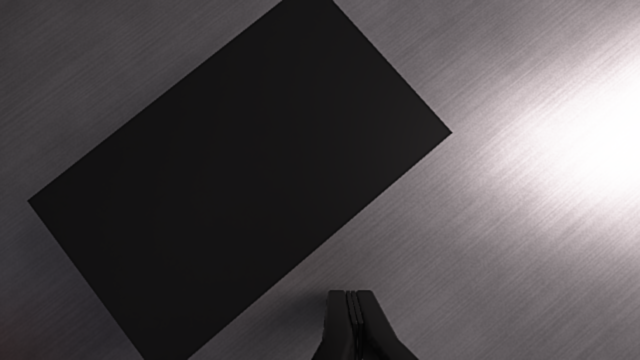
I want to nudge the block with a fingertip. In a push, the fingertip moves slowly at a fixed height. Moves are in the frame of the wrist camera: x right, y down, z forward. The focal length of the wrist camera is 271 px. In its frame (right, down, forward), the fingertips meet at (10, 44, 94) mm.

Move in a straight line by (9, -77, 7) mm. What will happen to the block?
It slides, and turns counterclockwise by about 30° (seen from above).

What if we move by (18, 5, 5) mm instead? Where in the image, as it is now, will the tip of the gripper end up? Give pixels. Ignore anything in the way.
(397, 314)
